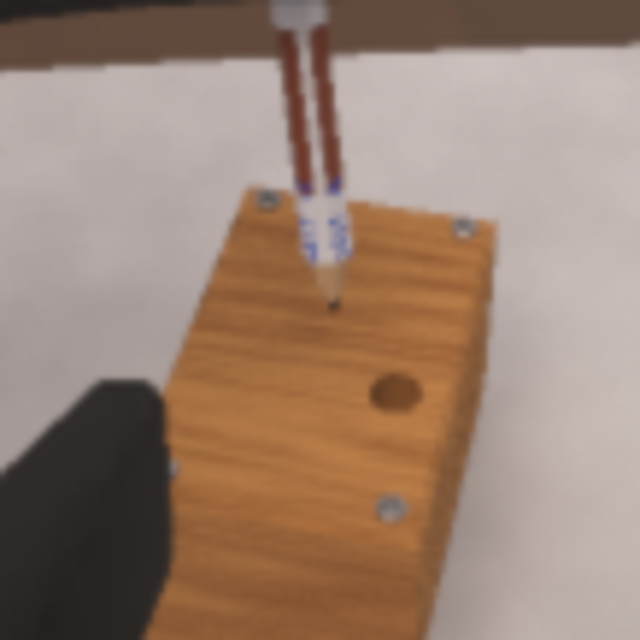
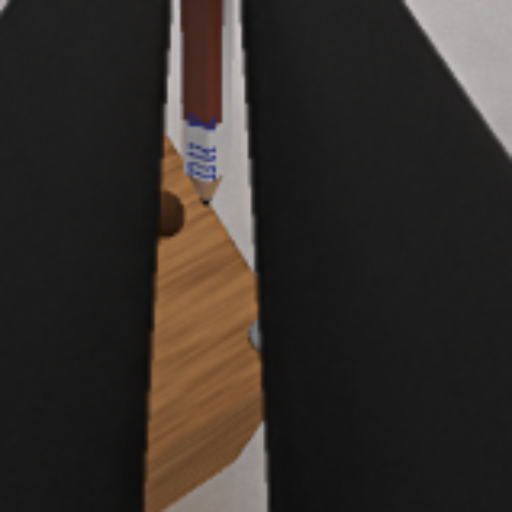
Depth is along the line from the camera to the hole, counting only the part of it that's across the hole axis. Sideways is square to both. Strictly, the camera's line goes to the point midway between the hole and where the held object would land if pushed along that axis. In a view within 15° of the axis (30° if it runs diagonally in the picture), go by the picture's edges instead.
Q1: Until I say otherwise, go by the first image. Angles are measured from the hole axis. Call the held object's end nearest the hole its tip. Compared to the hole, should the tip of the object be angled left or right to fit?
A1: Left.
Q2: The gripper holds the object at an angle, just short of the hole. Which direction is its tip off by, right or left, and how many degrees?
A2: Right, 6 degrees
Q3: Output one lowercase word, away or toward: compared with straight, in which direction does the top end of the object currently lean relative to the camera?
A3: away
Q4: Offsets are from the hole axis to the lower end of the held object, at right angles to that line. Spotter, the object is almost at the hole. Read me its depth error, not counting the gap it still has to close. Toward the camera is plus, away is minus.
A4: +10.4 mm
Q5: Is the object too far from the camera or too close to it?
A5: Too close to the camera, by 10.4 mm.
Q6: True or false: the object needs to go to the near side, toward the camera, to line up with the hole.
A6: False
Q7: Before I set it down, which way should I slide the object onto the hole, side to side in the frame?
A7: Right
